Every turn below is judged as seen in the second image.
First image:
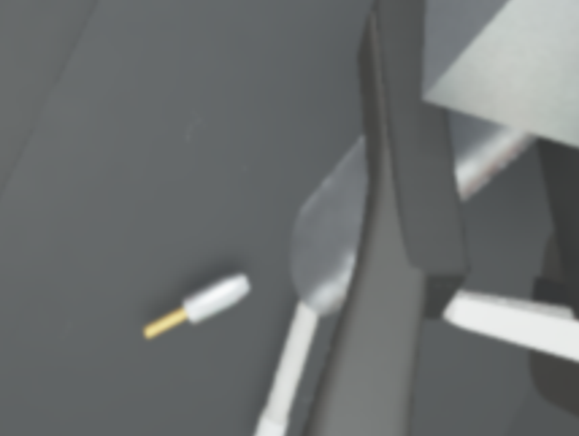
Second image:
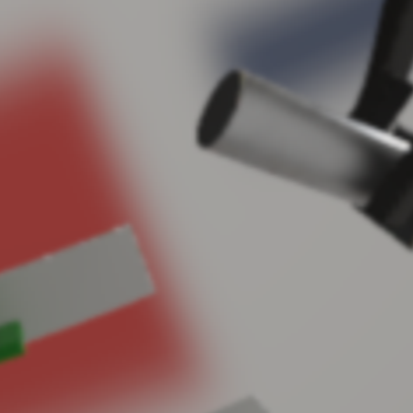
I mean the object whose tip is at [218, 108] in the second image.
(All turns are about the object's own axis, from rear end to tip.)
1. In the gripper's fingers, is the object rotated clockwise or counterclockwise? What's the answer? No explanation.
counterclockwise
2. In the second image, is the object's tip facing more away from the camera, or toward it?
toward
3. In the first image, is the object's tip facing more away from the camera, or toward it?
away
